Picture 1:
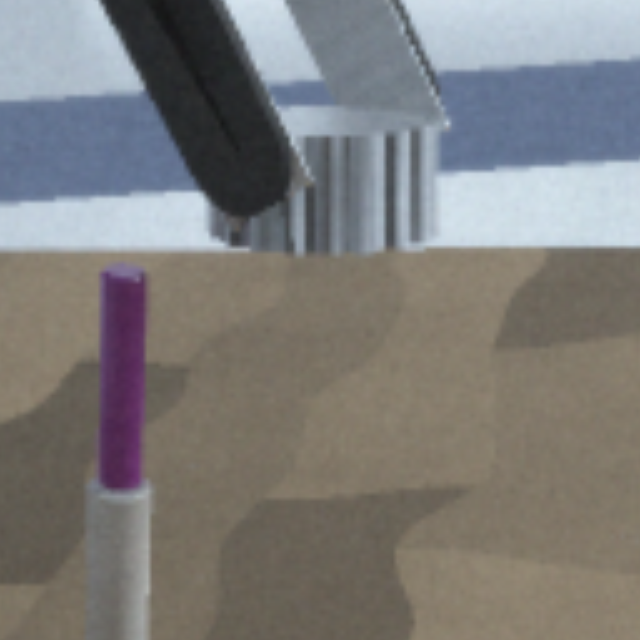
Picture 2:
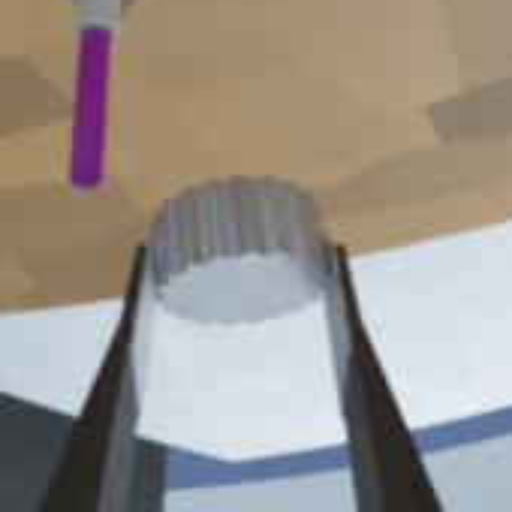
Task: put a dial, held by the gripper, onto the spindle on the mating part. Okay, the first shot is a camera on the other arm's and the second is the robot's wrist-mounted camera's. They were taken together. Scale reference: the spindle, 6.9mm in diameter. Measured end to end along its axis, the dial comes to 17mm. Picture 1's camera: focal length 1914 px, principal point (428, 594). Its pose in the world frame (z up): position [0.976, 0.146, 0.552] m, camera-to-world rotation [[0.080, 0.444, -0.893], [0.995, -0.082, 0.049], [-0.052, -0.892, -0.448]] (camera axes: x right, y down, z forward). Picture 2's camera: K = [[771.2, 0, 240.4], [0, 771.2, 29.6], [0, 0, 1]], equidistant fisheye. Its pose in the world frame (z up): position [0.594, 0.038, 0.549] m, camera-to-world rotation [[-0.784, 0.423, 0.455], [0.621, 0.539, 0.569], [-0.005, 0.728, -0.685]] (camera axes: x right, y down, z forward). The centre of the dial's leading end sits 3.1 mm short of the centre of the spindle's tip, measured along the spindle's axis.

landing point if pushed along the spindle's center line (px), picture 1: (322, 252)
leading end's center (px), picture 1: (323, 232)
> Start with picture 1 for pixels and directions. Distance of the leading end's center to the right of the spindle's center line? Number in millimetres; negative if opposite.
30
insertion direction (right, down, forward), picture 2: [-0.04, -0.82, 0.57]
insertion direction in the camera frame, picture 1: [-0.10, 0.87, 0.49]
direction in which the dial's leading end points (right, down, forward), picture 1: [-0.01, 0.93, 0.36]
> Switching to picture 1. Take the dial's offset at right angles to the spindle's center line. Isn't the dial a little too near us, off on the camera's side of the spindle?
No
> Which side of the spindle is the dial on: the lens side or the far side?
the far side
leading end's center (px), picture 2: (235, 220)
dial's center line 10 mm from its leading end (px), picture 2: (240, 262)
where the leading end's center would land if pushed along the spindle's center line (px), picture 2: (234, 206)
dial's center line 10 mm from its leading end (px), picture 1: (322, 167)
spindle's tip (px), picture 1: (124, 269)
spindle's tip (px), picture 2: (86, 182)
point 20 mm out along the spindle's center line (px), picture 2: (81, 279)
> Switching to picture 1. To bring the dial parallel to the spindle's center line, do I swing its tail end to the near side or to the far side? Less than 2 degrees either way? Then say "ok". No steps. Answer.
near side
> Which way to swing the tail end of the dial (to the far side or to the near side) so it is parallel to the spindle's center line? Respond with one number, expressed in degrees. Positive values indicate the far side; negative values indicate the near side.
-8
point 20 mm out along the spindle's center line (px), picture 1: (127, 136)
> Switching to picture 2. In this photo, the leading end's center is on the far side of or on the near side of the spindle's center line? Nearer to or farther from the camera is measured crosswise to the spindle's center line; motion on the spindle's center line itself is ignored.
far side
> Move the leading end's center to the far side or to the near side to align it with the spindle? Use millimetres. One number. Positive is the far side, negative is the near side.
-12
